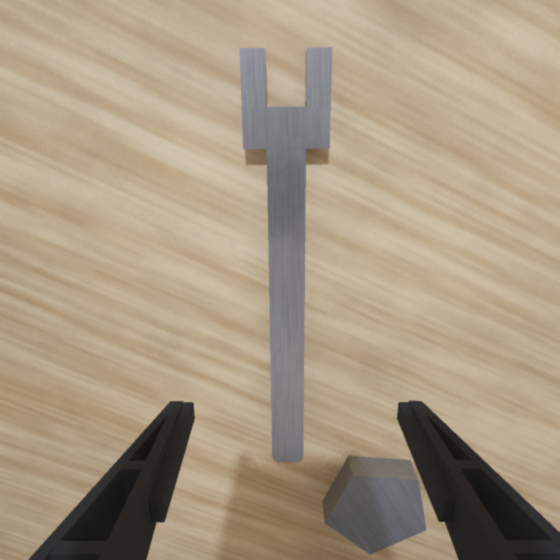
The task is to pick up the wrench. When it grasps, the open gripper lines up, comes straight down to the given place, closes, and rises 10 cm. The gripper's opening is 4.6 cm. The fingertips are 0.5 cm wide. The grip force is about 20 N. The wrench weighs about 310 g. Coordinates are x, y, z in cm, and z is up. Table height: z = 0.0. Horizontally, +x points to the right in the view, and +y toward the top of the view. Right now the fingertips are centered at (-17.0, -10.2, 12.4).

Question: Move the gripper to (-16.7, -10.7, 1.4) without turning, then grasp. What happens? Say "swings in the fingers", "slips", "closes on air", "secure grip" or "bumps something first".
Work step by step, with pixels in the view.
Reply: Open fingertips: (243, 277) and (342, 277)
Their height above the table: 1.4 cm
Way in: clear.
Between the pads: nothing. They close 0.4 cm short of it.
Answer: closes on air

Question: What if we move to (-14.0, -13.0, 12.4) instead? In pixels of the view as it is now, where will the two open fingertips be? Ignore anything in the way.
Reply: (324, 505) and (510, 505)

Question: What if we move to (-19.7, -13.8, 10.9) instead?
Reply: (115, 486) and (277, 486)

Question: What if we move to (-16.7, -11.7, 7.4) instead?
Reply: (231, 358) and (364, 358)

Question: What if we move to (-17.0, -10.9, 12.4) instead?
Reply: (196, 434) and (394, 434)

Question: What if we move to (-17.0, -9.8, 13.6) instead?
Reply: (182, 425) and (413, 424)
